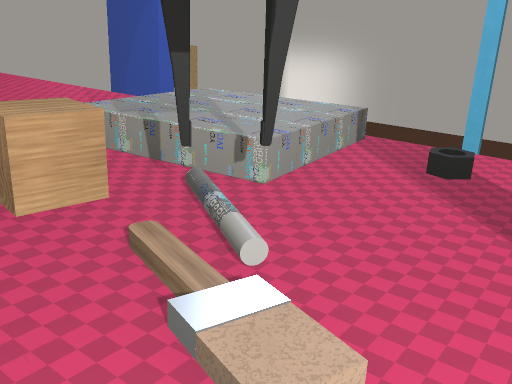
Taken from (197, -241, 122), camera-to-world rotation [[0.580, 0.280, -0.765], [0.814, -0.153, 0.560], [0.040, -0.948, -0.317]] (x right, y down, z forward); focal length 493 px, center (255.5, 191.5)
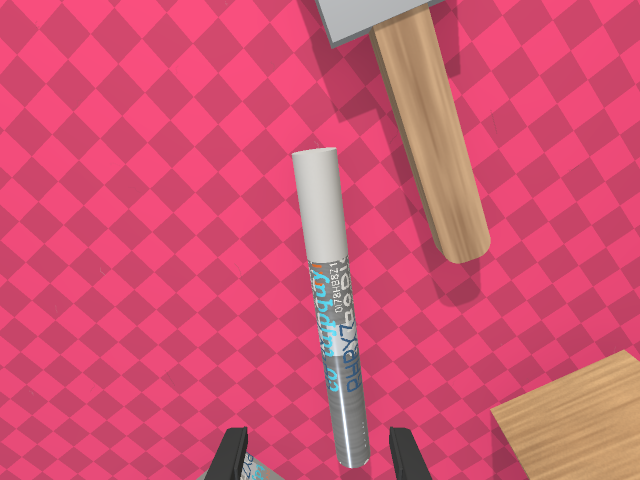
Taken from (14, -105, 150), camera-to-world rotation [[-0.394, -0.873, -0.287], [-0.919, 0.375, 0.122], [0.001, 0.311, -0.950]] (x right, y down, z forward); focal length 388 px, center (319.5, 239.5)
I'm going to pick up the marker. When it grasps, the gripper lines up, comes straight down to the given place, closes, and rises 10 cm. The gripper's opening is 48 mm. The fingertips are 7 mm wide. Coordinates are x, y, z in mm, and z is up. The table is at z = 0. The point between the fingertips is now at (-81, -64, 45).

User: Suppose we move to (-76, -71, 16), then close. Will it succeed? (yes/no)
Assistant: no

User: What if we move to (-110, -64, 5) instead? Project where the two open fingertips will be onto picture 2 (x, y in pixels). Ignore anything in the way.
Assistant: (290, 409) and (395, 409)

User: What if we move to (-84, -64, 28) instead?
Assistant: (258, 402) and (383, 403)

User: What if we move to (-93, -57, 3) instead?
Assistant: (262, 385) and (368, 385)
